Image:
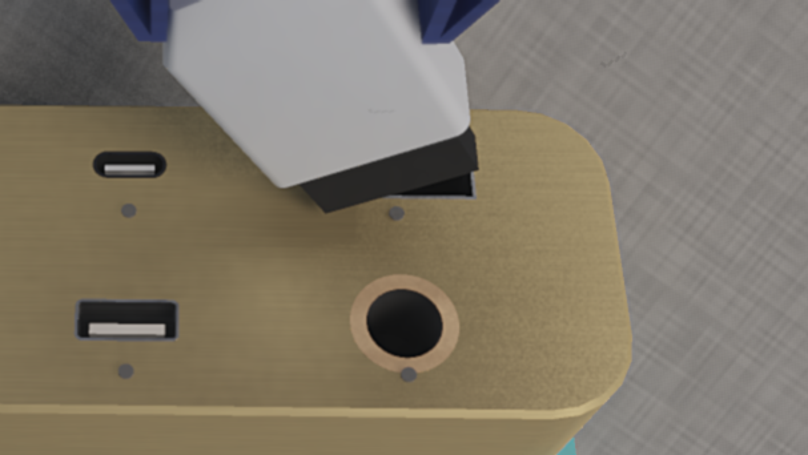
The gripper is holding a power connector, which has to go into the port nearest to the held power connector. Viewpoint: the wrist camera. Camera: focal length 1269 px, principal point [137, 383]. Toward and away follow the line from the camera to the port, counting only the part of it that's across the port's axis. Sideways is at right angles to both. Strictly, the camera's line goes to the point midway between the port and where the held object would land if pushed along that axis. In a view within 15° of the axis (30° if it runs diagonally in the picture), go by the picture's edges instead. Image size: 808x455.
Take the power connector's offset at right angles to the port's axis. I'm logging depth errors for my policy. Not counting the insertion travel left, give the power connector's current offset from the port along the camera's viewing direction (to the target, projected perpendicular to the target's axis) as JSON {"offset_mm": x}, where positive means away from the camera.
{"offset_mm": -4}
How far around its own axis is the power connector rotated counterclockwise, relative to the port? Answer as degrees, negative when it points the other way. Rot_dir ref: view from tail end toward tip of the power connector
0
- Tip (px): [398, 165]
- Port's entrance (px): [392, 167]
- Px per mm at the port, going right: 7.5
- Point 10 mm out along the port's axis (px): [407, 125]
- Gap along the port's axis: 7 mm
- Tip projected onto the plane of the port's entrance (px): [389, 191]
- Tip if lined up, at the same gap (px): [402, 140]
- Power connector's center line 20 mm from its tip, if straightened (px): [431, 71]
